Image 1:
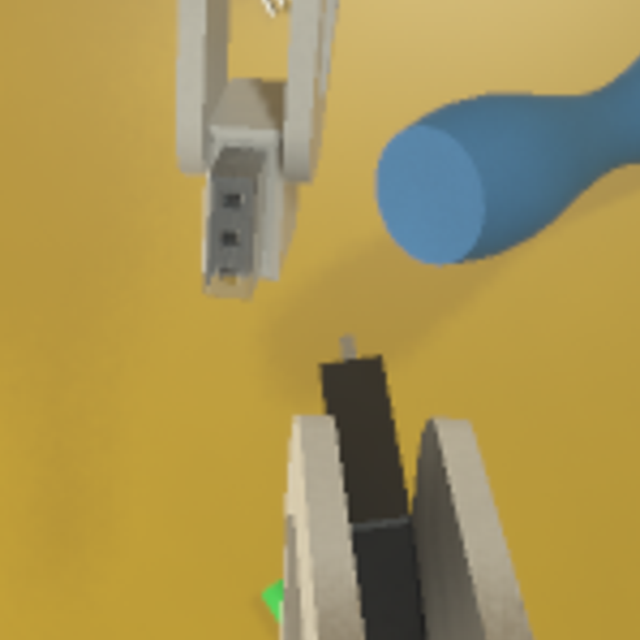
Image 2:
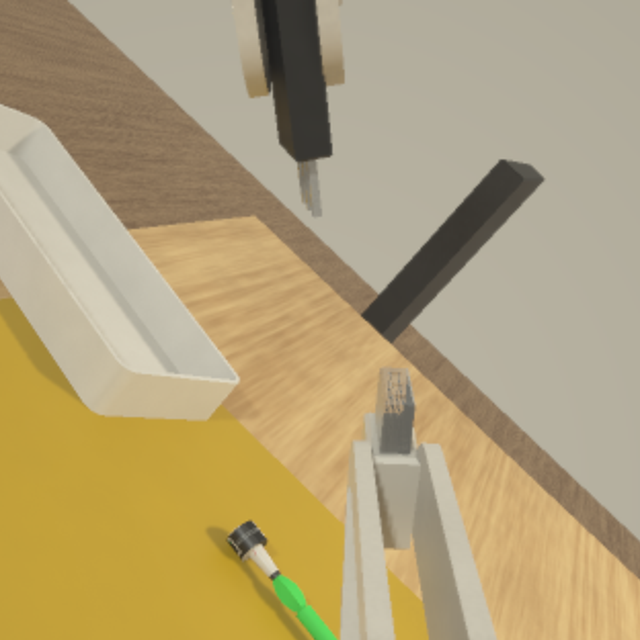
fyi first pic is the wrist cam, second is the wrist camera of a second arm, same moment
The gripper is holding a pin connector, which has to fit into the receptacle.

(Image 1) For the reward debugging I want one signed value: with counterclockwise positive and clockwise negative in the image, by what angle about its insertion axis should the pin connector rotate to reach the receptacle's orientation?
-11°
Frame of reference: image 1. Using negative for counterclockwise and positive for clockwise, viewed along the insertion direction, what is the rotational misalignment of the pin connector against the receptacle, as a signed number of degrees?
-11°
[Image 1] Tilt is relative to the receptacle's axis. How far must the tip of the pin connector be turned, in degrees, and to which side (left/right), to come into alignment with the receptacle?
9 degrees, right
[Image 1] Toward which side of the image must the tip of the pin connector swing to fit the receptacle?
Right
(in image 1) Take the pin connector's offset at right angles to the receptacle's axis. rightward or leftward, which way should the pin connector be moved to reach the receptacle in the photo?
leftward
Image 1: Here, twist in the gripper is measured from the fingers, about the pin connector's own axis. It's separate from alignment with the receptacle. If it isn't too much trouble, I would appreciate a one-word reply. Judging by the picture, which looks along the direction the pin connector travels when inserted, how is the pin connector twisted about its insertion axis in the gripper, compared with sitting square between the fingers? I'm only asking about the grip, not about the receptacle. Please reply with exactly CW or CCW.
CCW
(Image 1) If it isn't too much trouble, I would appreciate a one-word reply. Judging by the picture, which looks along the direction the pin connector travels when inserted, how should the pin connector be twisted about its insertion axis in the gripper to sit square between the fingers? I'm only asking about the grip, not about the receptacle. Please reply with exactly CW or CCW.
CW
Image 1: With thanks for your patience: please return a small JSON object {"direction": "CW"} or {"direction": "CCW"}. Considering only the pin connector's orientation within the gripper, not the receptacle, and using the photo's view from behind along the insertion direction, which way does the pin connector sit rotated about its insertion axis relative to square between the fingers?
{"direction": "CCW"}
